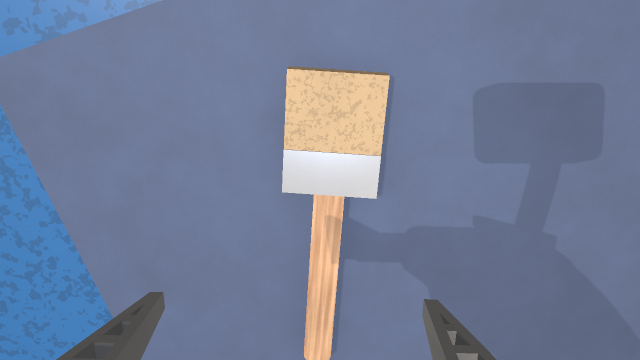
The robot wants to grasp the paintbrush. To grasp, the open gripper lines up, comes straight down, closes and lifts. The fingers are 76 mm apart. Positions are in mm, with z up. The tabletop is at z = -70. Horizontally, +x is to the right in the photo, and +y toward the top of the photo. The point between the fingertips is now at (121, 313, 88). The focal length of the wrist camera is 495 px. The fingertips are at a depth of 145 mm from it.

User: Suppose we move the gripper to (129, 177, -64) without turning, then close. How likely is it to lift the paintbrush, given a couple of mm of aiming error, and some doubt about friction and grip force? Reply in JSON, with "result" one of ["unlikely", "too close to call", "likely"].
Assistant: {"result": "likely"}
